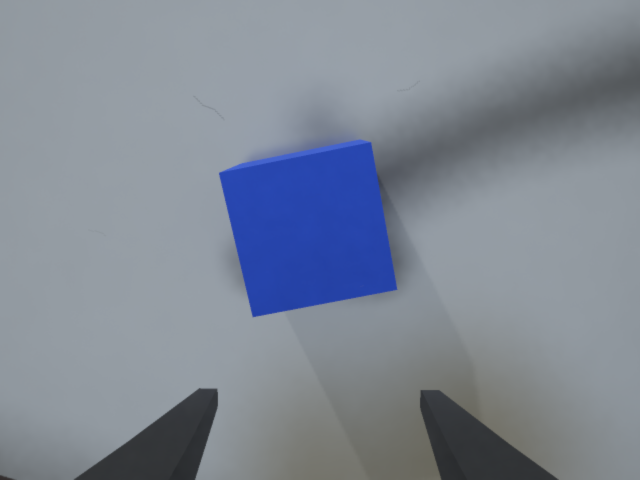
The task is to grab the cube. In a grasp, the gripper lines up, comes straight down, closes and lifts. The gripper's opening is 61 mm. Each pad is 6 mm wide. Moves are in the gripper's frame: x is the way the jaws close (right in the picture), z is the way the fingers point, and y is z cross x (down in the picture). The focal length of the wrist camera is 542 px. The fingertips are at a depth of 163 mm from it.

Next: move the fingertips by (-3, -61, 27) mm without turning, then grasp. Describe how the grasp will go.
It's held firmly, and lifts cleanly.
